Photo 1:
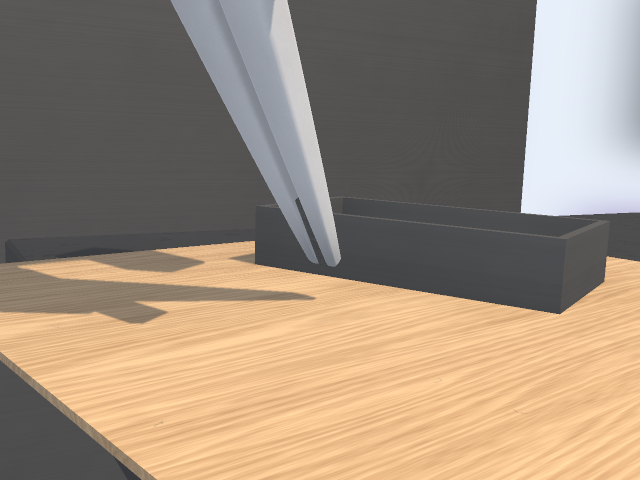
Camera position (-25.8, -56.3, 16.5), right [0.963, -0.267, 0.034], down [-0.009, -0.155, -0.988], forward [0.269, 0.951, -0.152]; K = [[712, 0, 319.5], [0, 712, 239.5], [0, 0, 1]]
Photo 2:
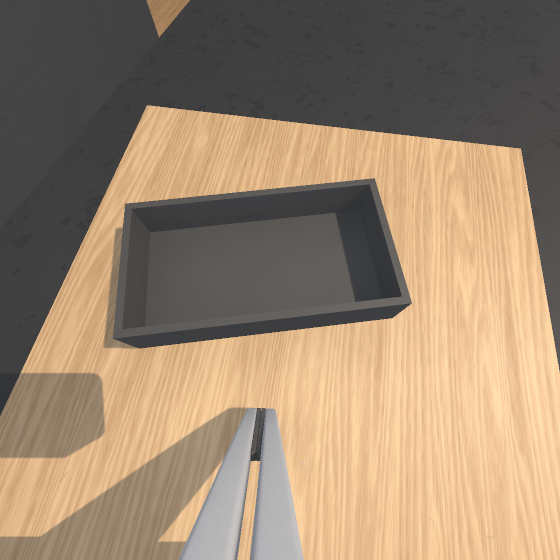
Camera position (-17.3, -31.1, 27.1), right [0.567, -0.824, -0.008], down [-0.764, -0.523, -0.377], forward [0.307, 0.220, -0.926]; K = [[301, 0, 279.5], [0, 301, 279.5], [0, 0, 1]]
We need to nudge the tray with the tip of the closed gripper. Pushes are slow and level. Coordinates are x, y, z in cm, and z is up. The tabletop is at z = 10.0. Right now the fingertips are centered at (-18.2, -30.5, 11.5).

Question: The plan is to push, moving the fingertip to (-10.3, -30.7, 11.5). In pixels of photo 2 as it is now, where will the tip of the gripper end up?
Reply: (347, 286)

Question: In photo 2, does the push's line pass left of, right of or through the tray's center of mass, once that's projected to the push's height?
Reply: Right of it

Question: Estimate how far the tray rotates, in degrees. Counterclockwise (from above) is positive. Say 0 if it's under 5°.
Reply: 14

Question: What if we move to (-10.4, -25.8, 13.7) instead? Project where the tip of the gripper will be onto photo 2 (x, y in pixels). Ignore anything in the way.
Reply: (273, 223)
